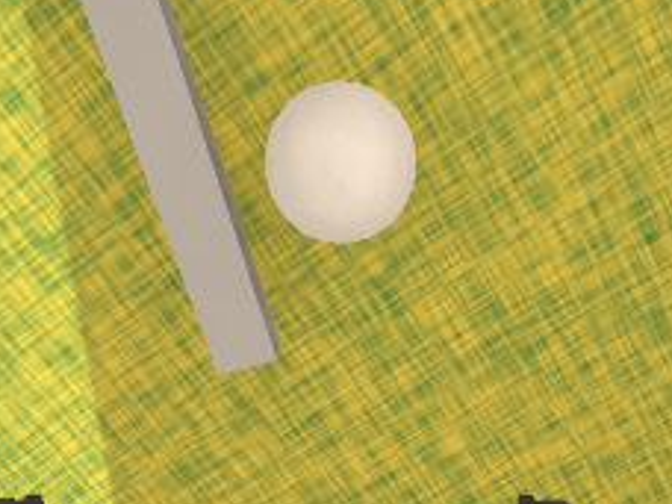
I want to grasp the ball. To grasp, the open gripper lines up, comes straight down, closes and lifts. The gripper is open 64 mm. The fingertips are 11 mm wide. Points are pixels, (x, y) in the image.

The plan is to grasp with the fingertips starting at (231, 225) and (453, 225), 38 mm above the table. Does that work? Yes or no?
No
